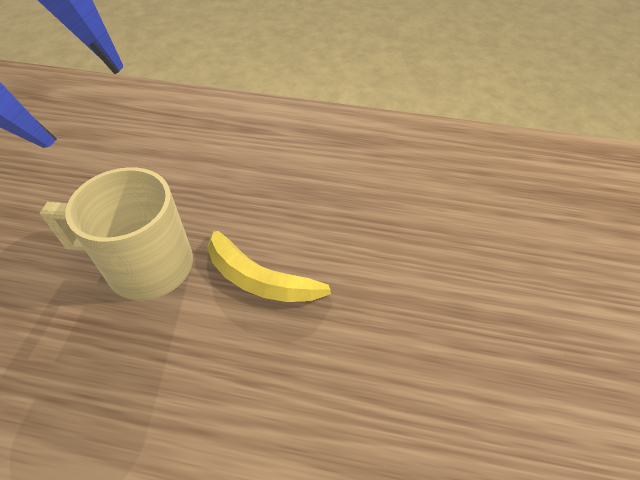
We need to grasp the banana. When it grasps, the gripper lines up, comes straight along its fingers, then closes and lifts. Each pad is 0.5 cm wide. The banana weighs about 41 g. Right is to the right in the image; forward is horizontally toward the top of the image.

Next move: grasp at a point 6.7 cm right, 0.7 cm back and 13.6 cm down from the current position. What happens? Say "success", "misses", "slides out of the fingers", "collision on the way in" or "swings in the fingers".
collision on the way in
